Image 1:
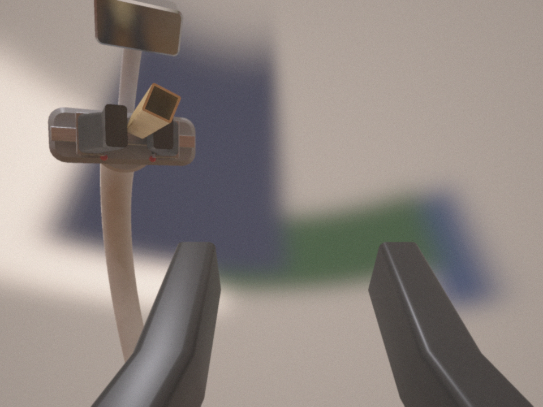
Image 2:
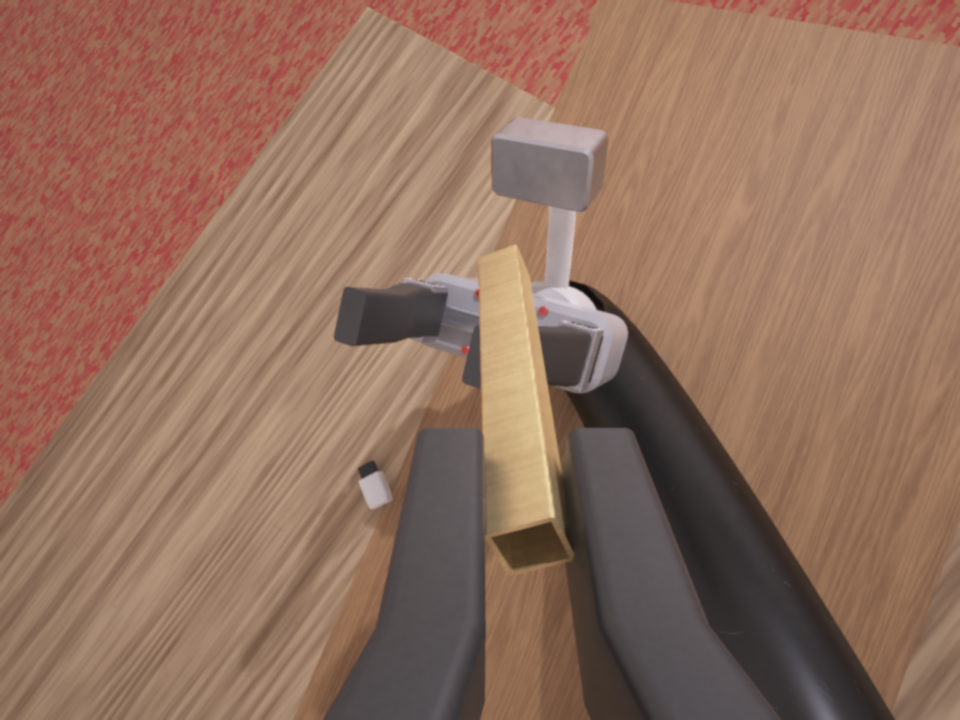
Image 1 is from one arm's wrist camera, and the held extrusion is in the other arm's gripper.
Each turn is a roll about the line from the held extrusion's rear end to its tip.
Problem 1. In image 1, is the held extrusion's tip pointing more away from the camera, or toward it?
Toward
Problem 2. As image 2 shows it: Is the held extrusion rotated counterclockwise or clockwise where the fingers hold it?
Counterclockwise
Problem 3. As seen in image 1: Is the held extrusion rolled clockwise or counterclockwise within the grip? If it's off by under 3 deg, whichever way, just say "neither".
Clockwise
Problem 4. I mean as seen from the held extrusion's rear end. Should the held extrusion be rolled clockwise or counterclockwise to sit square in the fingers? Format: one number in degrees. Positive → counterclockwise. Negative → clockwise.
-21.7
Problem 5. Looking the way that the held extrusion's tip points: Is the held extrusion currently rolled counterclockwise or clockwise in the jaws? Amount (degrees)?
Counterclockwise, 21.7 deg
